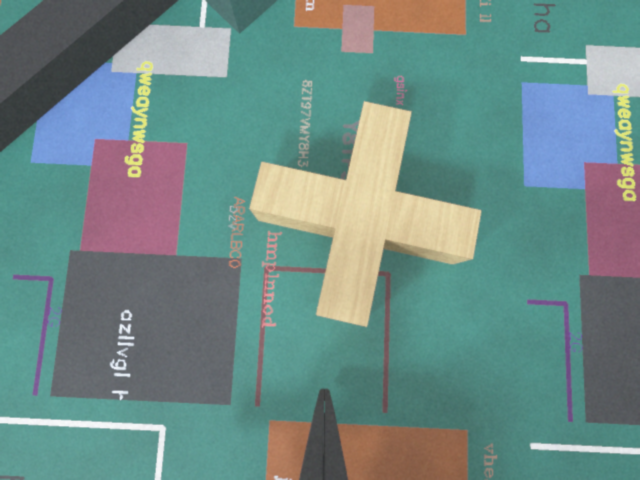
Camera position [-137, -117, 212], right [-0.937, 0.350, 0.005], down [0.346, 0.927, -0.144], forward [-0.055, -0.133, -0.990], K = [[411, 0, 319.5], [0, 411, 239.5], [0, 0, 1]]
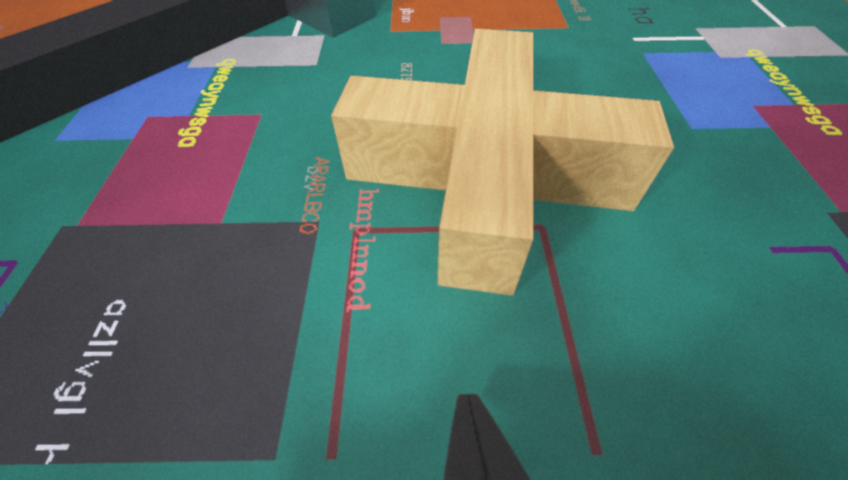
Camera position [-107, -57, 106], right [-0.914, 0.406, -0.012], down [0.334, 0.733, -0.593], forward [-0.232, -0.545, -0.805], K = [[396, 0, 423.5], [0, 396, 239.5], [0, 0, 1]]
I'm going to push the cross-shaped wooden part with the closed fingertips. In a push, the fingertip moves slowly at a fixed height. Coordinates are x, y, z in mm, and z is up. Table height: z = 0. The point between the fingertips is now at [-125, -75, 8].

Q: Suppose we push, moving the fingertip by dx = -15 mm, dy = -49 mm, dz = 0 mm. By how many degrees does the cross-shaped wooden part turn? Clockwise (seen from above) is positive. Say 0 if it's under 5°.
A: 8

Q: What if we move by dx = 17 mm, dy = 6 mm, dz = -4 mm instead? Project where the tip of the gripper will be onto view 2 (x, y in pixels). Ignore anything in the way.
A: [411, 461]

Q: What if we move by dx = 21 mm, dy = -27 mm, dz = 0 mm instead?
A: [349, 338]
